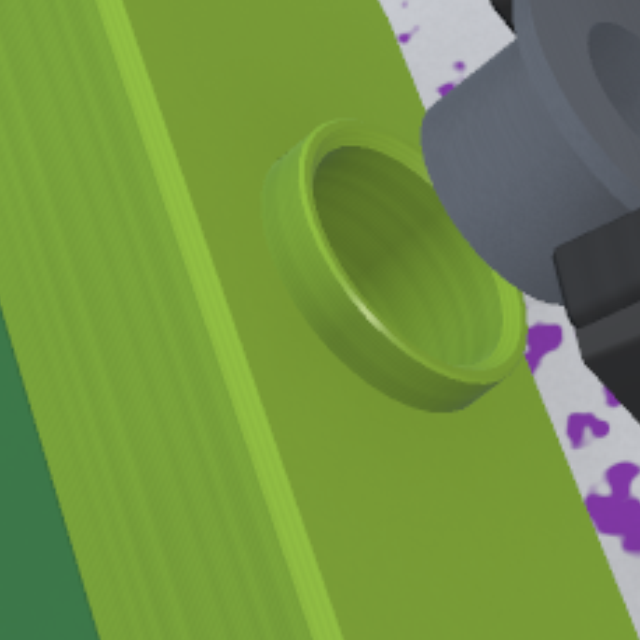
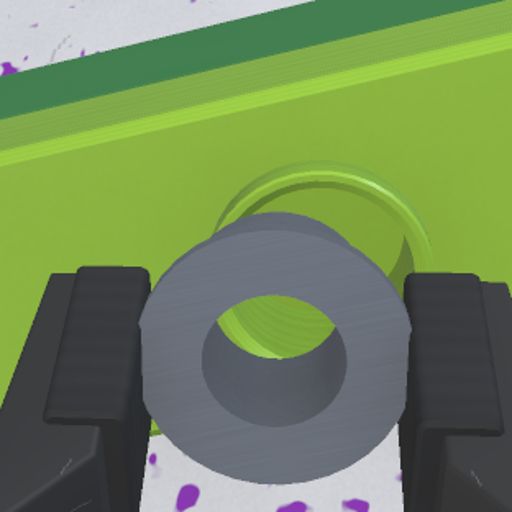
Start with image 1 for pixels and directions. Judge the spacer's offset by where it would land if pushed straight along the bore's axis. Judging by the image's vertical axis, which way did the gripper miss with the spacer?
Down

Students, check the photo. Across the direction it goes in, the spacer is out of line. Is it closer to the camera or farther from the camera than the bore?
Closer

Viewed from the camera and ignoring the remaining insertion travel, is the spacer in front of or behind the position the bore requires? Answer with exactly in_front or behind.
in_front
